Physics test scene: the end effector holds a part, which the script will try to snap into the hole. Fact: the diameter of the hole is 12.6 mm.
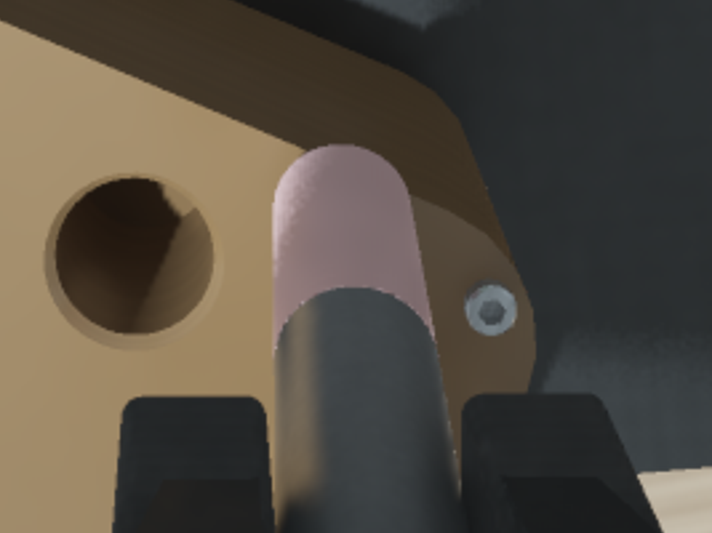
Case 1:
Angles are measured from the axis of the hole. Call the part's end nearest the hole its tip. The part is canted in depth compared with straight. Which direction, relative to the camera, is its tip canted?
Toward the camera
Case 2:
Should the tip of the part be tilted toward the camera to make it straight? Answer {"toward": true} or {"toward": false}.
{"toward": false}
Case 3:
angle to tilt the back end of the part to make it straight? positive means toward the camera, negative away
+2°
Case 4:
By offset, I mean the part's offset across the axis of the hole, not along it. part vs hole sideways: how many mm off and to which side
16.2 mm, right
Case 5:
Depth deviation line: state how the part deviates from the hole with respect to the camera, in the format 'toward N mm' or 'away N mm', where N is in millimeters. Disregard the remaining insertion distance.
toward 4.9 mm
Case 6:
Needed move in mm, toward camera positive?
-4.9 mm
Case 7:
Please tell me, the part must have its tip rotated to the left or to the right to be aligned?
To the left.
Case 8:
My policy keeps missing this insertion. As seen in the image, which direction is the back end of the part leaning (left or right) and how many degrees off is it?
Left, 2 degrees
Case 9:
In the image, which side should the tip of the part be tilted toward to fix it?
Left
